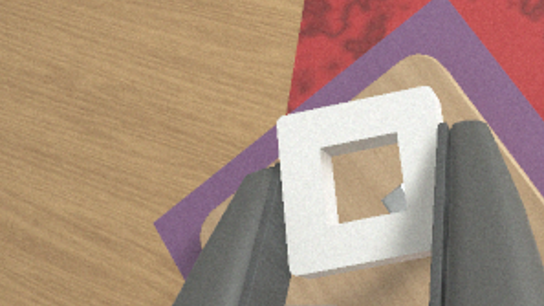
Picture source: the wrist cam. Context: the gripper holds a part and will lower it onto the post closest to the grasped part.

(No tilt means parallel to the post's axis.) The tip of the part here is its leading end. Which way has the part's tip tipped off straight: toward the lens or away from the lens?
Away from the lens, by 3.2°.

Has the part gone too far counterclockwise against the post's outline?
No

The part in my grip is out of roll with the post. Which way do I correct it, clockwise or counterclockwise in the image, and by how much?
Counterclockwise, by 25.8°.

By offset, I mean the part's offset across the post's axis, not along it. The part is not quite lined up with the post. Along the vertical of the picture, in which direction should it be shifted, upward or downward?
Downward

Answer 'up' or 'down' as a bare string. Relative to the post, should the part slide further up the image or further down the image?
down

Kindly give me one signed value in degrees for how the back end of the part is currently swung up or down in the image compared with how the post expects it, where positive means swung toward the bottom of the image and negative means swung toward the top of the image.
-5.4°
